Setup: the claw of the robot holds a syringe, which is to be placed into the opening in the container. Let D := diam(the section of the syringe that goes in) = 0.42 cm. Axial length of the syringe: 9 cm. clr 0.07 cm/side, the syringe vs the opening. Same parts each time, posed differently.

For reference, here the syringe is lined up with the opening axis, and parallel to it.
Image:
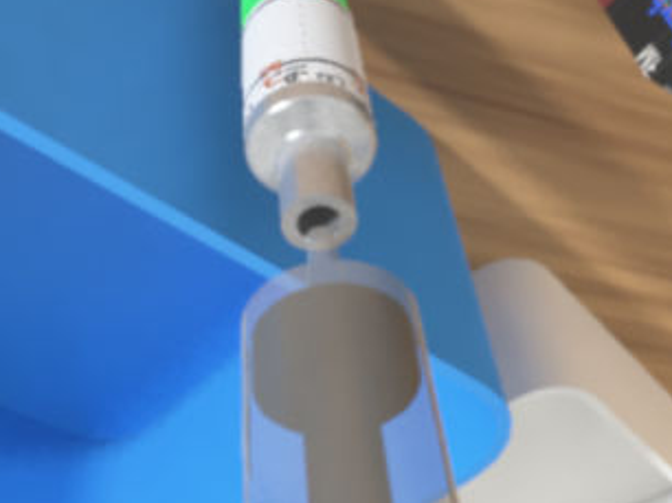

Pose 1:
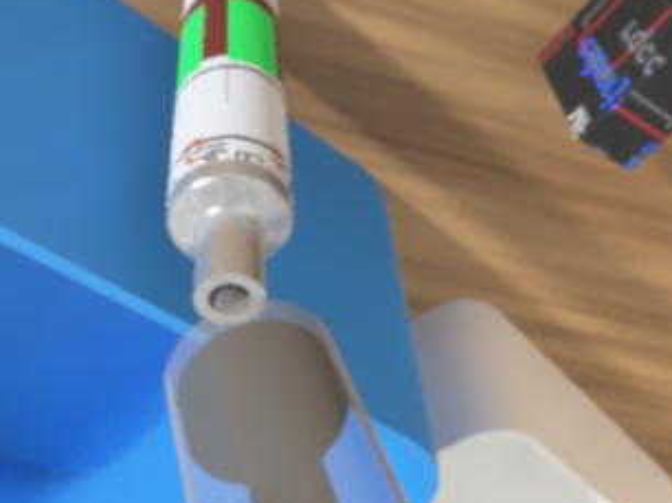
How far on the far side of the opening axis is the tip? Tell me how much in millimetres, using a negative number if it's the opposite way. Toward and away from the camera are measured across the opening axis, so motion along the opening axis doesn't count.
-3.1

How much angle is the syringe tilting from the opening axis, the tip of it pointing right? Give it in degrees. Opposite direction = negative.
-10.9

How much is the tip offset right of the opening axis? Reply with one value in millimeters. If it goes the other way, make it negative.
-0.2

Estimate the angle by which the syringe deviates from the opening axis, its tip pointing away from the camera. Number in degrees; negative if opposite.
+10.7

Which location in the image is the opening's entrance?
(230, 299)

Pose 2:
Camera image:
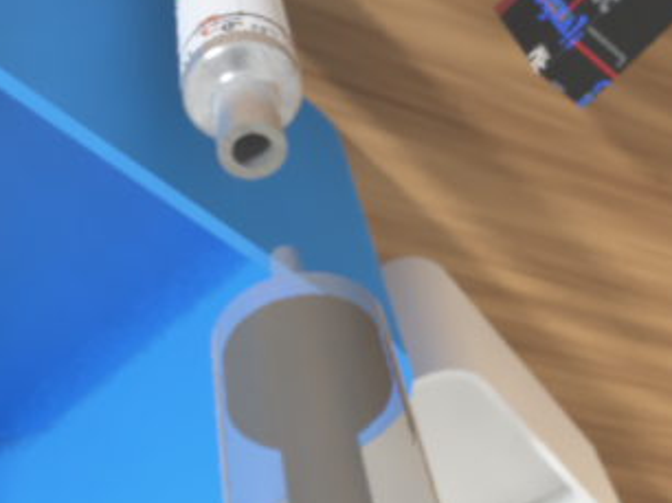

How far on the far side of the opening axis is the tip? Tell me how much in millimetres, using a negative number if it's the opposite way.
+3.9

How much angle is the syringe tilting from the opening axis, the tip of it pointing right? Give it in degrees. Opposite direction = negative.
-0.1

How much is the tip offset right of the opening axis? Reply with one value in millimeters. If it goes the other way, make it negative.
+1.7

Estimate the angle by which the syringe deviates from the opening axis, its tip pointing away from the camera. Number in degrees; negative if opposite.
+0.4

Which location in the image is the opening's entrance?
(252, 150)

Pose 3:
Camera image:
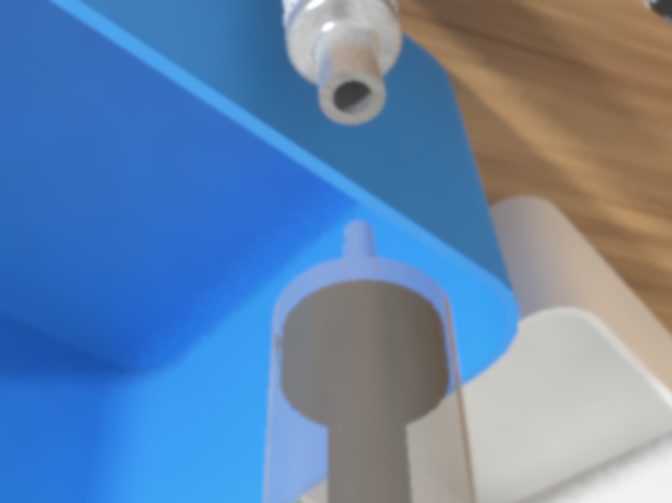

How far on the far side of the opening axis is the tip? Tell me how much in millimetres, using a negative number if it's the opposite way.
+1.4

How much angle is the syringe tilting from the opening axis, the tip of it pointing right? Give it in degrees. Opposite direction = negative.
+3.4

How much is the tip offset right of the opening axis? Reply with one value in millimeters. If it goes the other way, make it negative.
-1.5

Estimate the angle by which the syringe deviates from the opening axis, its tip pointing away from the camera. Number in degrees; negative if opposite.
-0.2

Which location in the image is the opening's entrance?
(352, 97)

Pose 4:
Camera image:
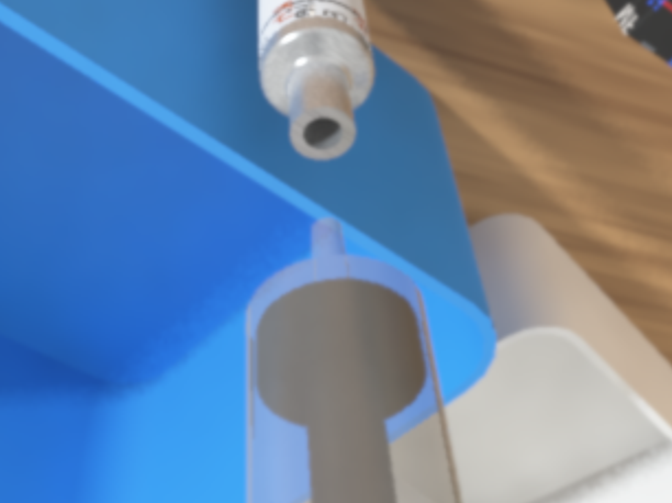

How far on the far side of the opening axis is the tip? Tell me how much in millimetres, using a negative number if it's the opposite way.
-4.1

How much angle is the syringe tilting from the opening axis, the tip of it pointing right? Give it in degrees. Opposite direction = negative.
-0.3

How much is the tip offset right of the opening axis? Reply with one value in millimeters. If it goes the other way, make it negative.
-0.6

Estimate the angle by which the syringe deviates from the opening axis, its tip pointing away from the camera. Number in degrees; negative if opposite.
-1.7

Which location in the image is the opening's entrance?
(322, 133)
